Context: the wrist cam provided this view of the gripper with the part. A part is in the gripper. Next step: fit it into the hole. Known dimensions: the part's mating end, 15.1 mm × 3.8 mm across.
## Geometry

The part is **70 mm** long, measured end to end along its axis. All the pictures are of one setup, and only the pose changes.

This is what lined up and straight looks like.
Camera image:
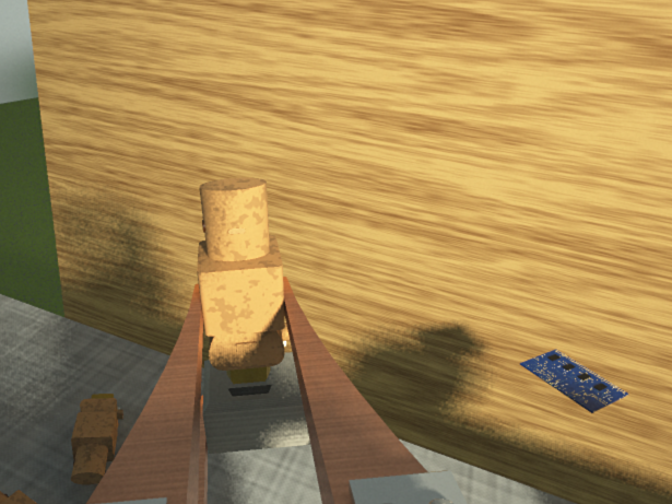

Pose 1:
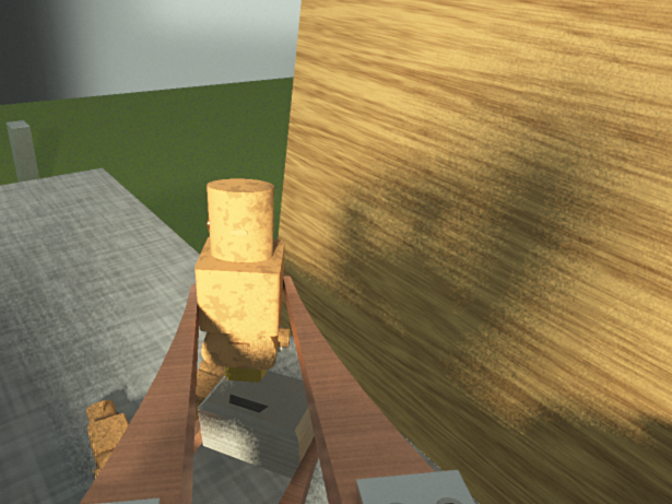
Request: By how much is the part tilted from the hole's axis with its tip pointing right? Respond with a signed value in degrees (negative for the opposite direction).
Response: -3.0
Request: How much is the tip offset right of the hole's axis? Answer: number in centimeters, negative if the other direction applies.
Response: 0.00
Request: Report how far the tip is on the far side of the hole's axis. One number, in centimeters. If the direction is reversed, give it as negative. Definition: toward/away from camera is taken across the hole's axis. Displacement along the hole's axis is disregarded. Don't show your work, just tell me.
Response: 0.00
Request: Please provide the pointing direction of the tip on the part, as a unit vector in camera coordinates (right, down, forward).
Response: [0.01, 0.86, 0.50]

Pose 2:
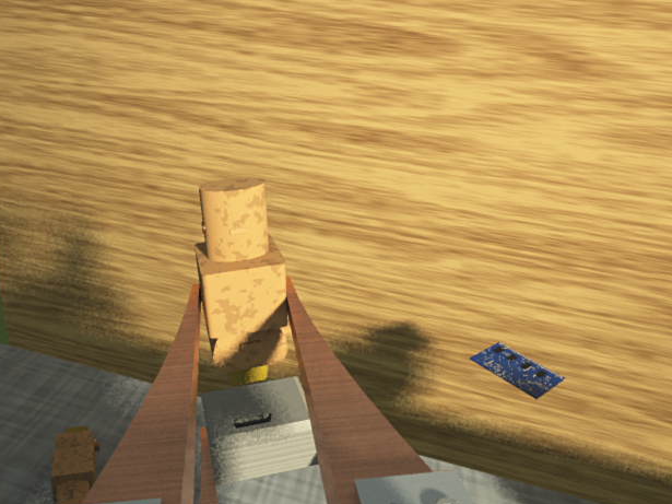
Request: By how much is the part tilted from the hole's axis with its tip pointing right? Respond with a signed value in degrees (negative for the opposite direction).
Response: 0.0
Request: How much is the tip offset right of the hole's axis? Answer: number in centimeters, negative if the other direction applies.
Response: -0.01
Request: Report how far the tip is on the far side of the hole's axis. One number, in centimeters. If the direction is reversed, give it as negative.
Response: -0.01
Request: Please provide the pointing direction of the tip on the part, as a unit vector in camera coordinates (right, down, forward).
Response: [0.06, 0.87, 0.48]

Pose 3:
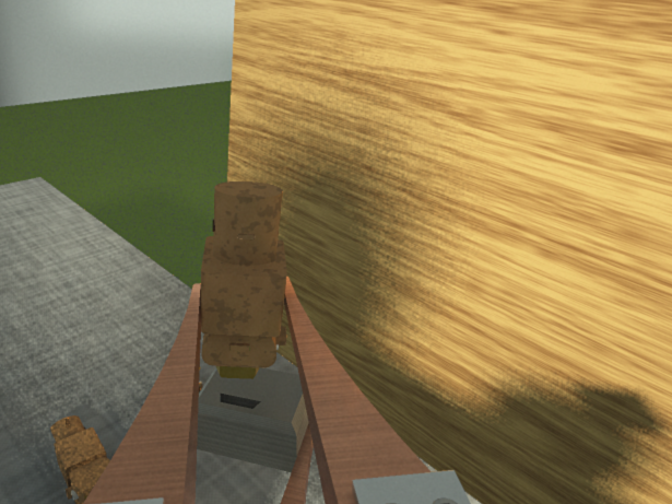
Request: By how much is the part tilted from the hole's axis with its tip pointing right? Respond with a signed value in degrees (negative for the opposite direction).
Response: -6.6
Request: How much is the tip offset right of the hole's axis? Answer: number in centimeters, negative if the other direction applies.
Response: 0.06
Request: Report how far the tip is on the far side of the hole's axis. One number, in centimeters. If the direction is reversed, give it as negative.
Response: 0.30
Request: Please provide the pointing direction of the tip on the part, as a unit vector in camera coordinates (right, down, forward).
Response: [-0.06, 0.83, 0.55]

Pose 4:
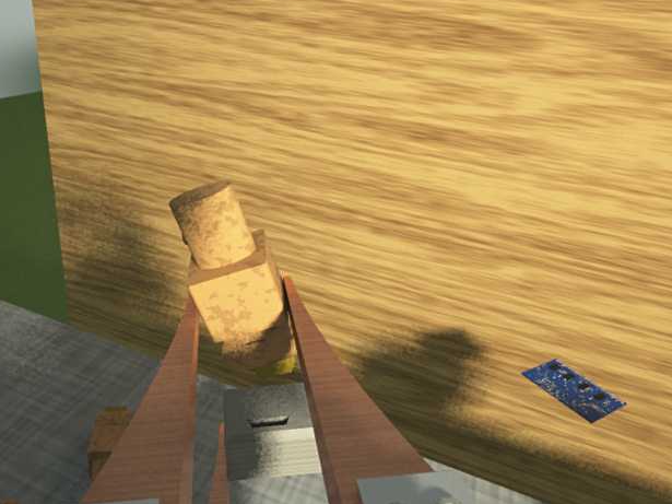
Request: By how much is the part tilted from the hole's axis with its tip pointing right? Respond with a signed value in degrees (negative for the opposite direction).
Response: 15.5
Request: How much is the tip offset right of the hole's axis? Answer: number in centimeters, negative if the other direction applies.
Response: 0.35
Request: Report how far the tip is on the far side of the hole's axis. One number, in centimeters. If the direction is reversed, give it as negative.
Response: 0.04
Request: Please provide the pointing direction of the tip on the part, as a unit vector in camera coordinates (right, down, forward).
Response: [0.32, 0.80, 0.50]

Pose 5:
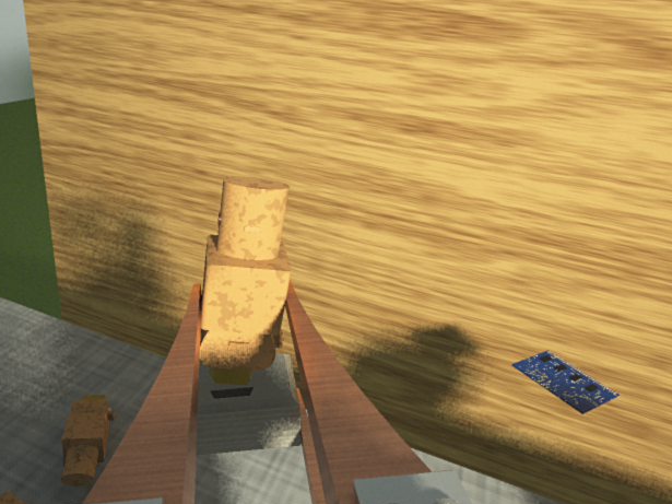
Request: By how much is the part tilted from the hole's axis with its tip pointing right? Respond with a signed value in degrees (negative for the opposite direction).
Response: -10.9
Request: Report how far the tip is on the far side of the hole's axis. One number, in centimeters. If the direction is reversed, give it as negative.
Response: -0.19
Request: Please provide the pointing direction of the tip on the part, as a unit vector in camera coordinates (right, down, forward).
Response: [-0.13, 0.89, 0.44]
